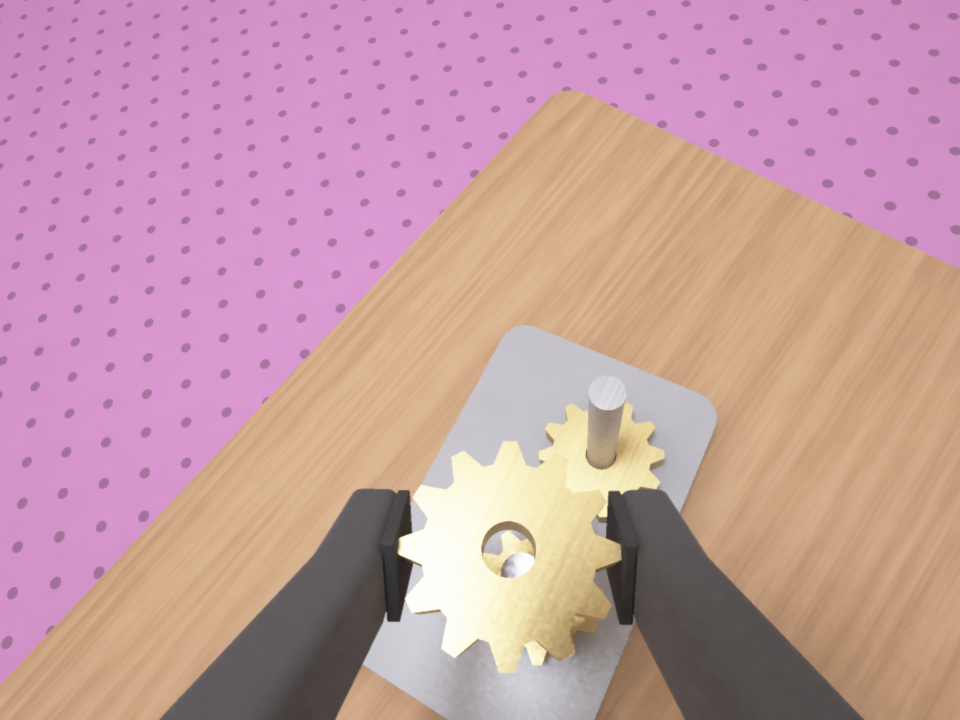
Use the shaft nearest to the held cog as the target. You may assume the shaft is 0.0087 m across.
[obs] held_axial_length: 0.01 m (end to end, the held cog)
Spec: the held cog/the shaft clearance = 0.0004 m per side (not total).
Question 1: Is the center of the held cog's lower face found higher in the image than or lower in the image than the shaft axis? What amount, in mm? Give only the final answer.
1 mm higher
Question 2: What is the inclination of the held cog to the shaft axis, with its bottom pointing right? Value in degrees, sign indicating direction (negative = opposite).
-6
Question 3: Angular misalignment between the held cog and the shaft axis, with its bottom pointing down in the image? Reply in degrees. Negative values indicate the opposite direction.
0
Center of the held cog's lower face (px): (508, 556)
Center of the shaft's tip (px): (520, 573)
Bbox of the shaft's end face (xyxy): [500, 552, 540, 595]
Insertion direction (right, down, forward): [0.14, 0.40, 0.90]
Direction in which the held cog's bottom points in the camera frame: [0.04, 0.40, 0.91]
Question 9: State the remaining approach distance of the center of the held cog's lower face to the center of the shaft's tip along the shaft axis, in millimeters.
Hard to tell from nearly end-on: probably 7 to 22 mm. A side view would help.
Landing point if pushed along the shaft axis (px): (517, 566)
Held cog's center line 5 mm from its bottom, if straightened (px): (505, 552)
